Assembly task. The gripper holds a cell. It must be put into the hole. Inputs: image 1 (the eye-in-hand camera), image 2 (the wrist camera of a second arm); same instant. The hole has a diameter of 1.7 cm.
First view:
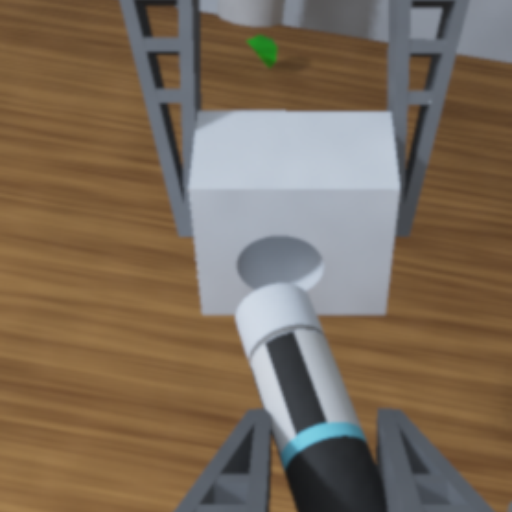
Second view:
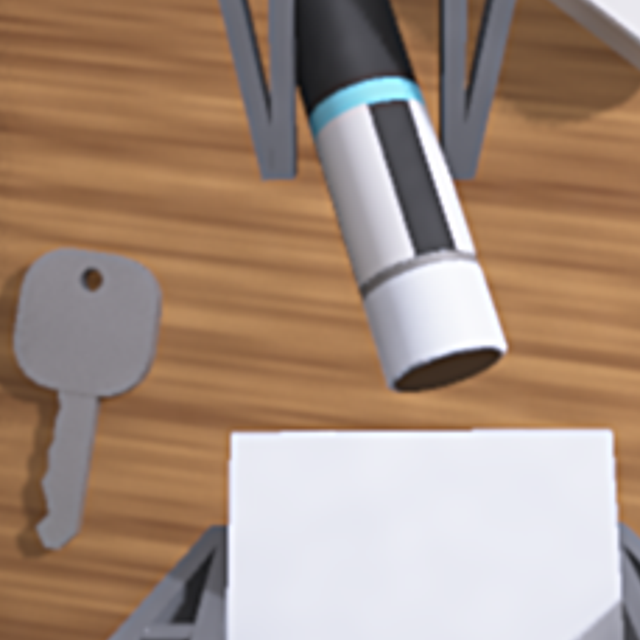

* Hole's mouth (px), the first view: (280, 266)
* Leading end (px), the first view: (273, 309)
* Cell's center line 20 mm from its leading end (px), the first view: (302, 393)
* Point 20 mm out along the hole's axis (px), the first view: (279, 346)
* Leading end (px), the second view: (447, 371)
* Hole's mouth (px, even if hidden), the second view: (439, 476)
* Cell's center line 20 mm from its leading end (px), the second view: (398, 216)
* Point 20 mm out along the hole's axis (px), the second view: (435, 309)
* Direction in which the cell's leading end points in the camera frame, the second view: [0.28, 0.92, -0.28]
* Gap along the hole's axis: 12.0 mm
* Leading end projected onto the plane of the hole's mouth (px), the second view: (450, 474)
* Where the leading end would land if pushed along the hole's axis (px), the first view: (273, 262)

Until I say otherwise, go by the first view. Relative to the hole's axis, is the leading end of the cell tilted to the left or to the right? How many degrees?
16 degrees left

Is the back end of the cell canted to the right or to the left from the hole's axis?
Right

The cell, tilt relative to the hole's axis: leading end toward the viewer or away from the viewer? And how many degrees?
1 degree away

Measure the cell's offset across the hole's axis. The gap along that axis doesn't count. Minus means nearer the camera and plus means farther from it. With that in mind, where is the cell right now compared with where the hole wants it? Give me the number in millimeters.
-1.0 mm

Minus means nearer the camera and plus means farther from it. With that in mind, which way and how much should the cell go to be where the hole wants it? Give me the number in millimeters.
+1.0 mm

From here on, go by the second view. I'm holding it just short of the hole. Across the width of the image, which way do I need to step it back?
To the left.

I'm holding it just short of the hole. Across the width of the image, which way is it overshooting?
To the right.

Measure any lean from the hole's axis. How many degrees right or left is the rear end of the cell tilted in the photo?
16° left.

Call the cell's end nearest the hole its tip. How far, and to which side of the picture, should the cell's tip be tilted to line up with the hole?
16° to the left
